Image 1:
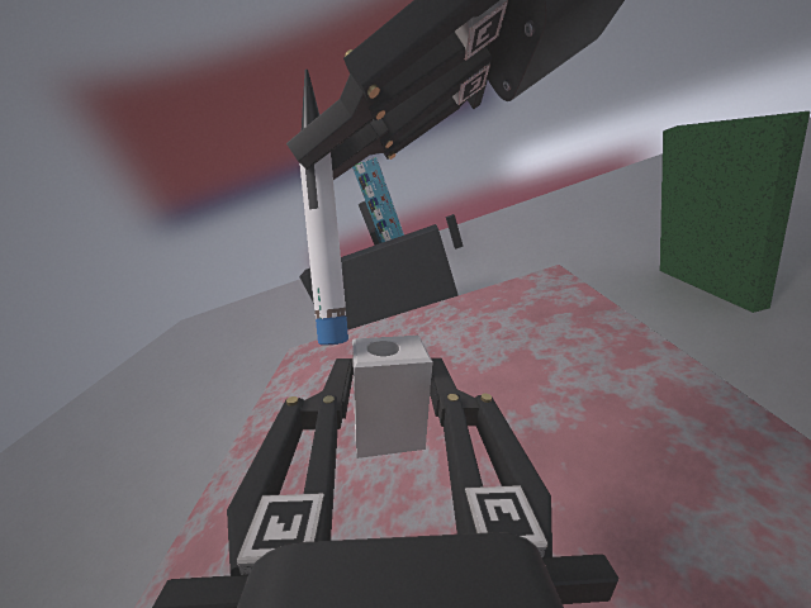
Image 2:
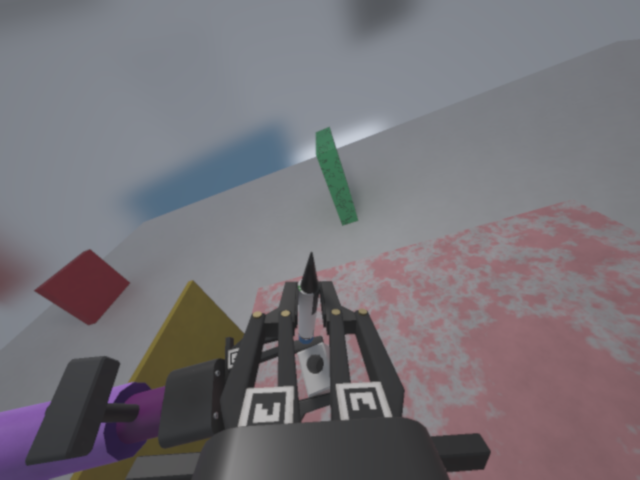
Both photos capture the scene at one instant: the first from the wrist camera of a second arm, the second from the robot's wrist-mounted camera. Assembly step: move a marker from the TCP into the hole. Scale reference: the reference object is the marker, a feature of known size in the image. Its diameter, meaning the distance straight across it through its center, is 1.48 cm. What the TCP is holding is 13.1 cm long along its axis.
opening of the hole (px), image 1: (383, 347)
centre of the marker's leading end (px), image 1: (333, 342)
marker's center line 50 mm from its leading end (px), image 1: (323, 241)
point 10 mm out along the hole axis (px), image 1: (383, 329)
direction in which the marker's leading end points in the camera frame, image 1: [0.09, 1.00, 0.04]
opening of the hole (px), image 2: (315, 363)
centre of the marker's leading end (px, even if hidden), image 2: (305, 336)
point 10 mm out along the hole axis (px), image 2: (312, 363)
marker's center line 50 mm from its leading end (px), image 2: (307, 314)
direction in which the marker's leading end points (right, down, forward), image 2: [-0.07, 0.66, 0.75]
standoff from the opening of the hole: 4 mm
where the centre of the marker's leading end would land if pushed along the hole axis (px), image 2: (307, 337)
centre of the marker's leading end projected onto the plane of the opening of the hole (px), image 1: (334, 350)
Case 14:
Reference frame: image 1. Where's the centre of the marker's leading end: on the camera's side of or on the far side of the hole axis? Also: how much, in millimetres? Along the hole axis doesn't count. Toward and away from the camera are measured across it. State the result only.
camera's side, 1 mm
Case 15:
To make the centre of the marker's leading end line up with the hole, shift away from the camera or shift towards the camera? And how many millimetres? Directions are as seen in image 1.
away, 1 mm
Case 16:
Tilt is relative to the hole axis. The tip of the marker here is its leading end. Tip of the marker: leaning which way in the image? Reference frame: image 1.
Right
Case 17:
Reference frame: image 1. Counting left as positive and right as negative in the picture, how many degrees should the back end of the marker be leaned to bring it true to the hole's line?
-4°
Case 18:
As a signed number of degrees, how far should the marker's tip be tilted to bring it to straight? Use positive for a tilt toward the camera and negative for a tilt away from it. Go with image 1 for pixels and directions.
-20°
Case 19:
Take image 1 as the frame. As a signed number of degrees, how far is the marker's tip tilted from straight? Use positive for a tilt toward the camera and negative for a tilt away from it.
+20°
